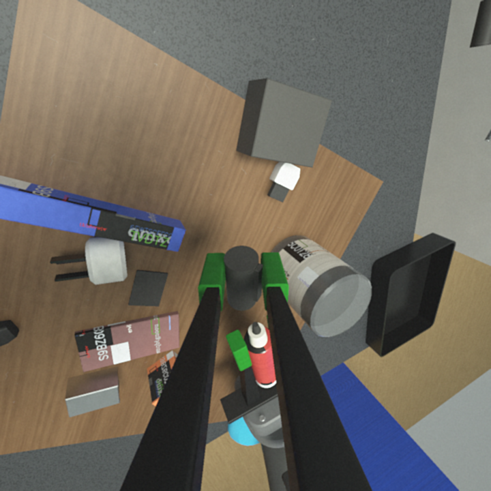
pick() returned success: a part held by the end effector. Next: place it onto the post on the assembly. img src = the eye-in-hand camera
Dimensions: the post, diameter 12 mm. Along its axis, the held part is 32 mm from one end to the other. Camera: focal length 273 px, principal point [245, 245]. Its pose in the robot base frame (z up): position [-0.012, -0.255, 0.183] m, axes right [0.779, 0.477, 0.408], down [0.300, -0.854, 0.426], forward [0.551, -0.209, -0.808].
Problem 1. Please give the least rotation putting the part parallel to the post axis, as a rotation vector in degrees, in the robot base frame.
[-1, -3, 7]
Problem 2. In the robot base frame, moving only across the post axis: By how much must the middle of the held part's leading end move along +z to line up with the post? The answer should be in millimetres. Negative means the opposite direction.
1.8
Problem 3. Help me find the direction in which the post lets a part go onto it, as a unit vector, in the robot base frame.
[0.70, -0.68, -0.22]
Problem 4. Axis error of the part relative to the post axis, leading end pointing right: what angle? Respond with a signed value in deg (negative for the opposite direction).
-7
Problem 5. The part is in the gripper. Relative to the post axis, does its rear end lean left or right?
Right
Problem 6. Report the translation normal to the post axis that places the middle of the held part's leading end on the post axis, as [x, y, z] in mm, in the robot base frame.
[2.7, 2.2, 1.8]
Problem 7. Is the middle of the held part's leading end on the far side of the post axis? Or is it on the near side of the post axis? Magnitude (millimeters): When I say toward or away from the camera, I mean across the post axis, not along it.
Far side, 0.9 mm
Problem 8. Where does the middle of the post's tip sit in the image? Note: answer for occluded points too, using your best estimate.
[255, 324]
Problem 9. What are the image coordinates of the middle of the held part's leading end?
[242, 297]
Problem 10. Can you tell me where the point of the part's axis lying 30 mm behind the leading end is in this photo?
[241, 261]
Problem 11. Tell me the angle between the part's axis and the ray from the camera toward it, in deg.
34°
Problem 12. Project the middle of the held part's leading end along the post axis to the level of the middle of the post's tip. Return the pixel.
[248, 324]
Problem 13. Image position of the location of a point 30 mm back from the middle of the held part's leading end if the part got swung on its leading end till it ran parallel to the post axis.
[233, 261]
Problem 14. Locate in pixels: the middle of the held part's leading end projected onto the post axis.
[249, 297]
